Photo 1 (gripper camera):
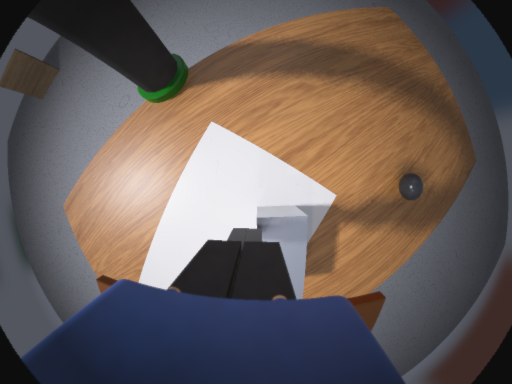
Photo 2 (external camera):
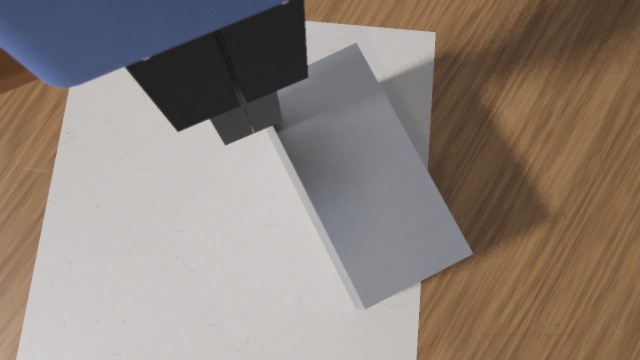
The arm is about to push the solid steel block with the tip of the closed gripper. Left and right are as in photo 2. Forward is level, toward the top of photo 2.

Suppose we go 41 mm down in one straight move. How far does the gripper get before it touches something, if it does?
About 13 mm
